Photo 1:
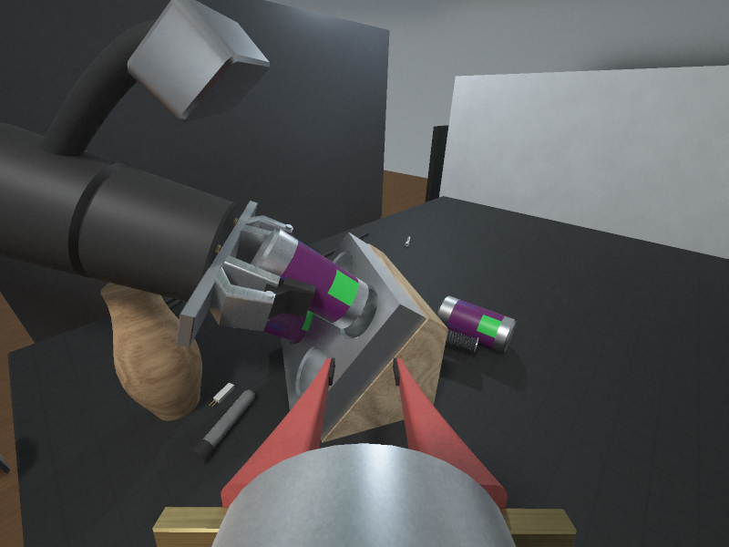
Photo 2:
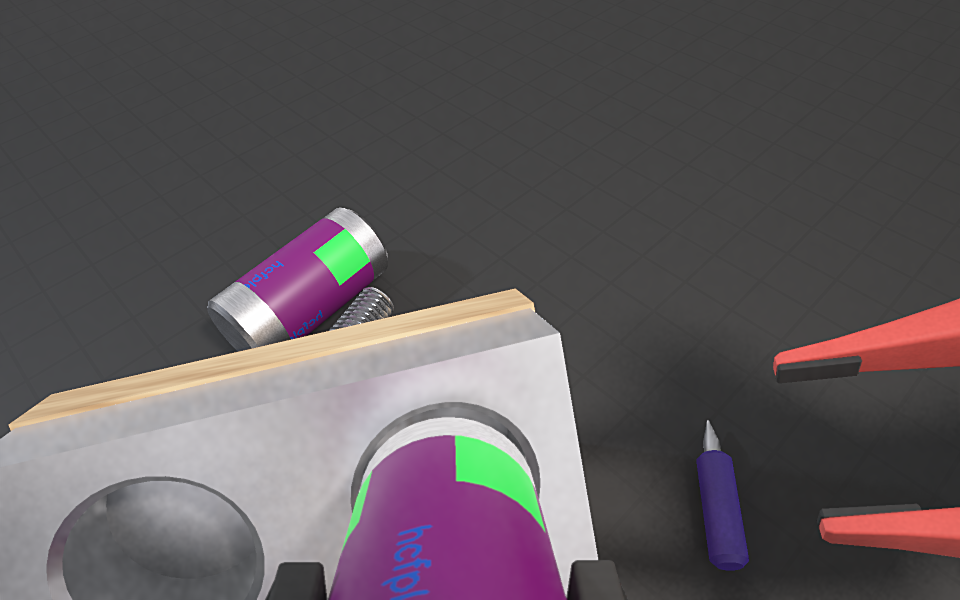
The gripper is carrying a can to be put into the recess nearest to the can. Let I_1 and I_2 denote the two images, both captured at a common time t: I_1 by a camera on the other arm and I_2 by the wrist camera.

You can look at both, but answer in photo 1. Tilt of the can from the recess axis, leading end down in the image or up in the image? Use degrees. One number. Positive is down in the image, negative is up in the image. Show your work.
Leading end at (353, 306)
50 mm back along its center line: (292, 270)
If it were straight, that would be at (292, 276)
The difference has a component of 6.1 px up in the image
At about 1.6 px/mm, that's 6.1 / 1.6 = 3.8 mm
Its back end leans asin(3.8 / 50) = 4° that way, so its leading end points down in the image
=> 4
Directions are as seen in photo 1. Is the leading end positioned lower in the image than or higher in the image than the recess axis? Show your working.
Leading end at (353, 306), recess at (357, 311)
Gap along the axis ≈ 5.1 mm
Pushed straight in, it lands at (359, 308)
Its miss has a component of 3.1 px up in the image
Scale that way ≈ 1.42 px/mm
Offset = 3.1 / 1.42 = 2.2 mm
=> higher
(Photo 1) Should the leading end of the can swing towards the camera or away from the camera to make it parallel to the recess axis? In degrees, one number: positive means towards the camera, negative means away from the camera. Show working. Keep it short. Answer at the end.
If it were straight, the can would be seen about 58° from end-on
It's seen about 64° from end-on
Its back end leans 64 - 58 = 6° away from the camera, so its leading end points towards the camera
=> -6
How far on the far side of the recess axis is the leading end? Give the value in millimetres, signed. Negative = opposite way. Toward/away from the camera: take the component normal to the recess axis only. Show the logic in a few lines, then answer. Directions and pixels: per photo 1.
Photo 1: leading end at (353, 306), recess at (357, 311)
Photo 2: leading end at (448, 495), recess at (448, 492)
Let g be the gap along the axis, d the offset away from photo 1's camera, and s the offset downward in photo 1
s ≈ -2.2 mm
In photo 1 it looks 3.9 mm out along the axis: 0.84 g + 0.54 d = 3.9
In photo 2 it looks -0.1 mm across the axis (right is positive): -0.93 d + 0.37 s = -0.1
Solving: g = 5.1 mm, d = -0.8 mm
=> -0.8
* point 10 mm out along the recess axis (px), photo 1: (346, 306)
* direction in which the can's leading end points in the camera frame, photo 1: [0.76, 0.50, 0.41]
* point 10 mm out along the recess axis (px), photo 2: (454, 517)
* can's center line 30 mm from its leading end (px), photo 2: (447, 587)
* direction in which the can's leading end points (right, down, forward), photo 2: [-0.05, -0.19, 0.98]
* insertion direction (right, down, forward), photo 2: [-0.17, -0.20, 0.96]
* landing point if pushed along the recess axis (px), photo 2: (445, 483)
